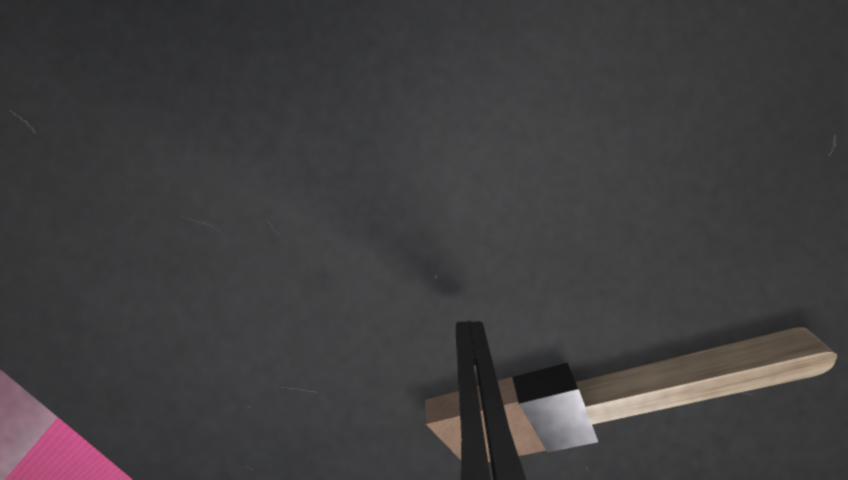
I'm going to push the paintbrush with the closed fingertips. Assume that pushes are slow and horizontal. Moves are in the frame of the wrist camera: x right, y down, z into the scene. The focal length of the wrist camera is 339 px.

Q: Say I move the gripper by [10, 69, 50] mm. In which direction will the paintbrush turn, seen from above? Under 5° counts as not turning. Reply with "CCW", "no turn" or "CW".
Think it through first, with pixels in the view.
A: The push goes from [468, 324] to [475, 434].
In the view, it goes mostly down.
The center of mass is at [571, 406]. Projected to the push's height, it's at [573, 411].
The push's line passes left of the center of mass.
Pushing down, left of the center of mass, turns it counterclockwise.
Answer: CCW

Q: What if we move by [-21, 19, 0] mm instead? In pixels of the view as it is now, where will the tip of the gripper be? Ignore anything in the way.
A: [411, 376]
